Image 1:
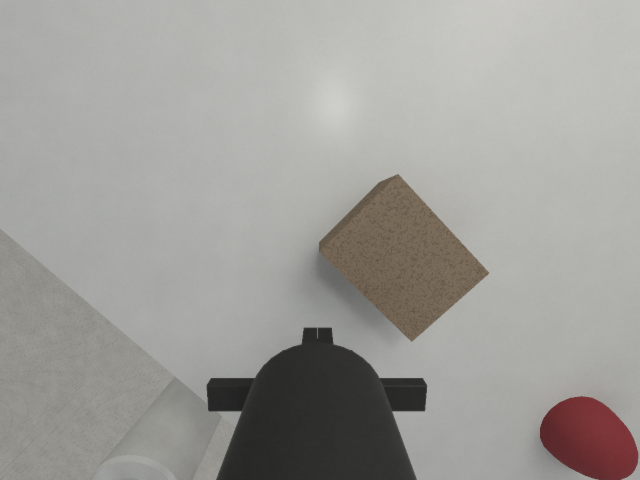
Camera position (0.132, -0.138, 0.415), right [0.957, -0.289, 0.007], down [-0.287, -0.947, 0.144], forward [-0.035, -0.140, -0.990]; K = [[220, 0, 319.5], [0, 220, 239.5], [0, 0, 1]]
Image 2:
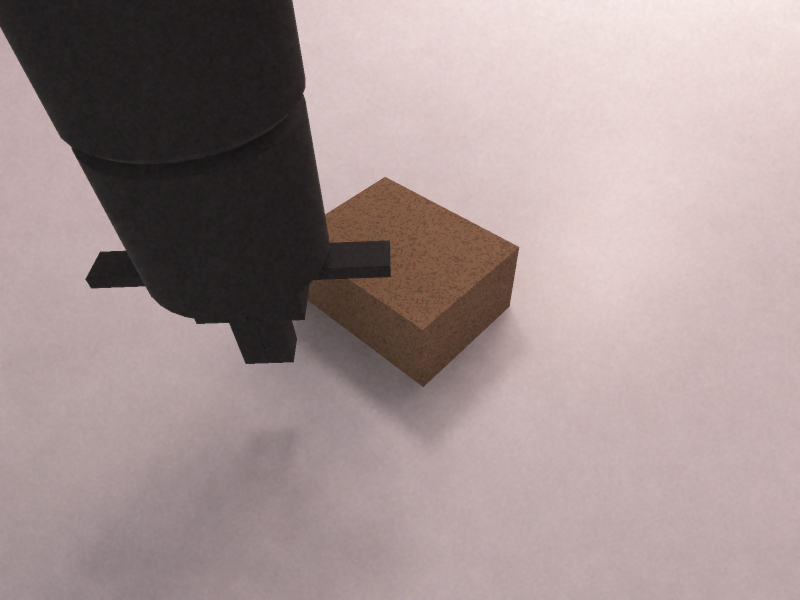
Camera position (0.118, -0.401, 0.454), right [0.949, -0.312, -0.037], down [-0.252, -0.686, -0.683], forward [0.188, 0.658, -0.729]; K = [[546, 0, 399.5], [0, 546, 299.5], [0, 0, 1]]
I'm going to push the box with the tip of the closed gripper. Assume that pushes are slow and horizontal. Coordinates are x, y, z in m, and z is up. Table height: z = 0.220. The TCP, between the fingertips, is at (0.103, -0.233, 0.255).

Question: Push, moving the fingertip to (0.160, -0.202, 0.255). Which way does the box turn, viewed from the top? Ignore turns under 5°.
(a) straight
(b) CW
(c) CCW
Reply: a
